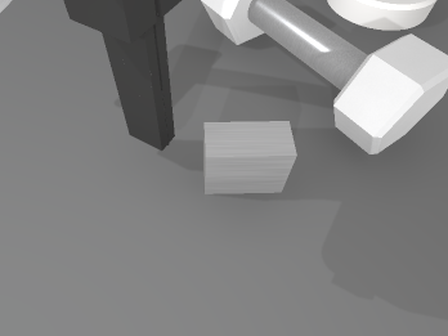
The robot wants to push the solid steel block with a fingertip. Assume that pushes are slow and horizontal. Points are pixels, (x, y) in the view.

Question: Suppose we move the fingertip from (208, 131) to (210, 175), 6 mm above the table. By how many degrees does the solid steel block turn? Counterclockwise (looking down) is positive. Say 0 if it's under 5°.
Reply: 47

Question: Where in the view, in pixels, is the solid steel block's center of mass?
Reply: (244, 159)

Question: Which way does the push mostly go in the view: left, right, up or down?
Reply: down
